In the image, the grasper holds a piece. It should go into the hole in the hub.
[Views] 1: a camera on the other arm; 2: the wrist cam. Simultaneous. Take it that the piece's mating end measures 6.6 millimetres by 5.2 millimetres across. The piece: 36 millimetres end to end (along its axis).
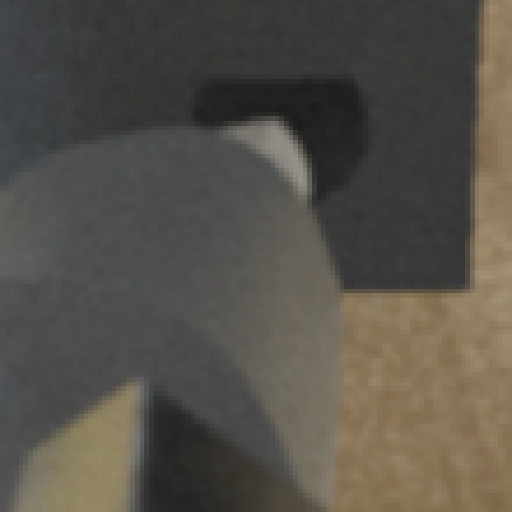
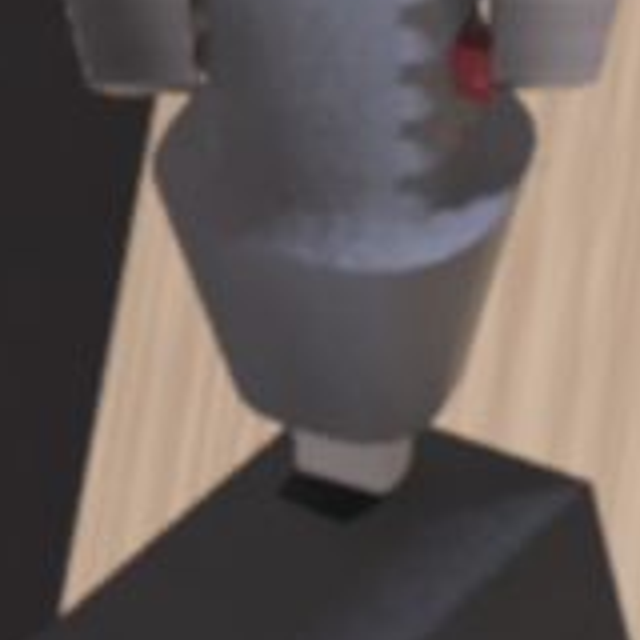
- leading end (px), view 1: (228, 172)
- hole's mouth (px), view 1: (279, 130)
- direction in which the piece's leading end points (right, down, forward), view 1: [0.30, -0.66, 0.69]
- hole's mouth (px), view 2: (334, 489)
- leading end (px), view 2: (352, 460)
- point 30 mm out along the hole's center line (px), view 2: (177, 29)
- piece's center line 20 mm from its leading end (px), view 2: (345, 180)
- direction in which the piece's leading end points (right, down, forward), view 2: [0.02, 0.61, 0.79]
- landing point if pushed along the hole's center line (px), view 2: (363, 492)
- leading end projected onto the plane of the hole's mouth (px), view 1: (229, 143)
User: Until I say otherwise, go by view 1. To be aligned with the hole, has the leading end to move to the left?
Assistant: no
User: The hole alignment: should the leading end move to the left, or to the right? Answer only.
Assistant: right
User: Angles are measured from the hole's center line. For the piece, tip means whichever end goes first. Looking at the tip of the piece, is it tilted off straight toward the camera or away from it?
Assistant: Toward
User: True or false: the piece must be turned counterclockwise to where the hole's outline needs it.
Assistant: False
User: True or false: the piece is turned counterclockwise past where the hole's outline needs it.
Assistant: True
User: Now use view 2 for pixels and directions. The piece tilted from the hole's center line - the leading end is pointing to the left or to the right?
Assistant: left
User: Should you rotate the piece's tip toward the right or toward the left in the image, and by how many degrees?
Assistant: Toward the right, 12°
